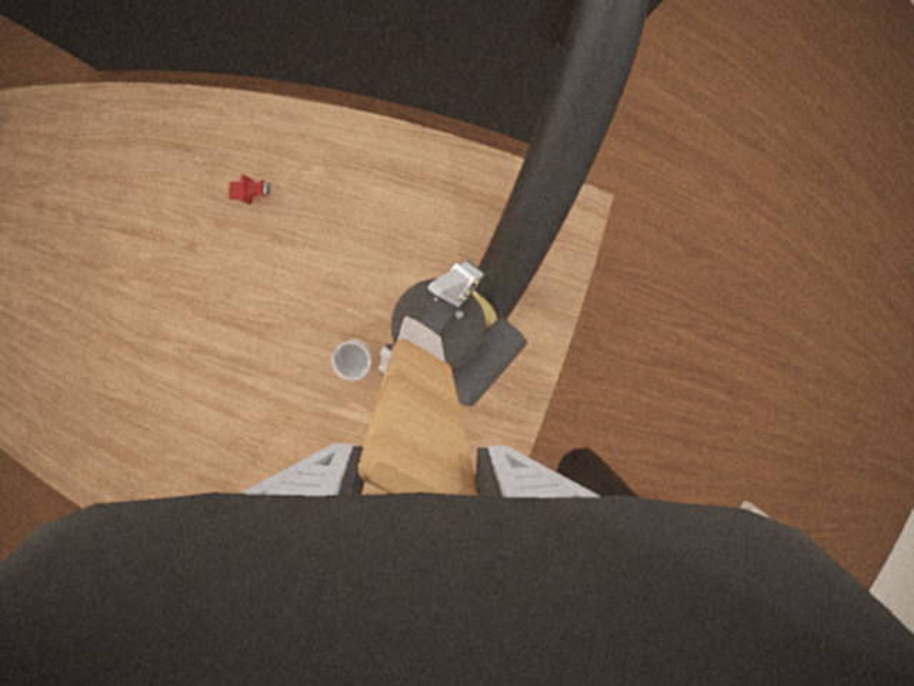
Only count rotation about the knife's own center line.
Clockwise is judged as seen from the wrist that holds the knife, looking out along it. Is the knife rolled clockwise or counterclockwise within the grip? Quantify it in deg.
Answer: clockwise, 31 degrees

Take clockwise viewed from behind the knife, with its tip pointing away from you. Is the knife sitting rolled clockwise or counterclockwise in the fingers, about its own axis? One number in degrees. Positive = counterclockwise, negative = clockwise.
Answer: -31

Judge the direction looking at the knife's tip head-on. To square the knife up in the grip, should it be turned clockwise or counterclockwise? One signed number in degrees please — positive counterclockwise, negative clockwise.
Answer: -31

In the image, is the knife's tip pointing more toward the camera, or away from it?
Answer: away

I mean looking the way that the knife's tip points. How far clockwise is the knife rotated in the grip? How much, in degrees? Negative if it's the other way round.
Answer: 31
